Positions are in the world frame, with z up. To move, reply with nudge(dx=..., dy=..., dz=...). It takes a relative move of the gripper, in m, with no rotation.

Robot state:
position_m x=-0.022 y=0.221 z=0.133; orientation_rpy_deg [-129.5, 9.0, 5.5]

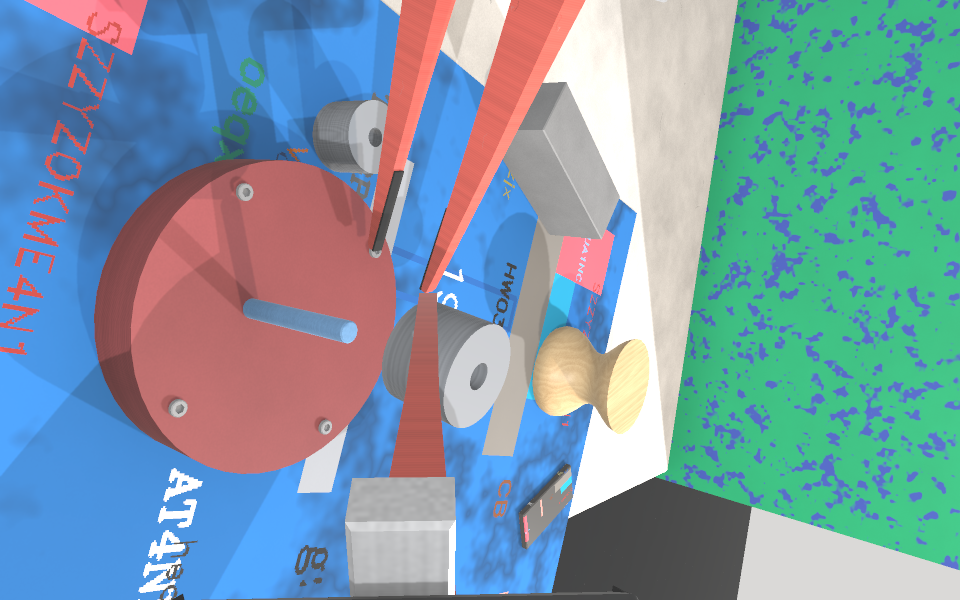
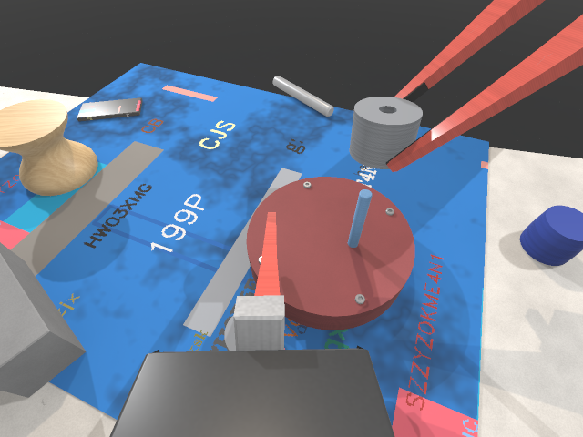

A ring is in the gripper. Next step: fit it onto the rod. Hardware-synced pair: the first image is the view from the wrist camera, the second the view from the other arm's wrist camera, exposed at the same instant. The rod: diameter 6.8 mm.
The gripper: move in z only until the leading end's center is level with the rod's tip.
nudge(dx=0.000, dy=0.000, dz=-0.028)
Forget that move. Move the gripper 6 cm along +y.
nudge(dx=0.000, dy=0.060, dz=0.000)
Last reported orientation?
[-129.5, 9.0, 5.5]
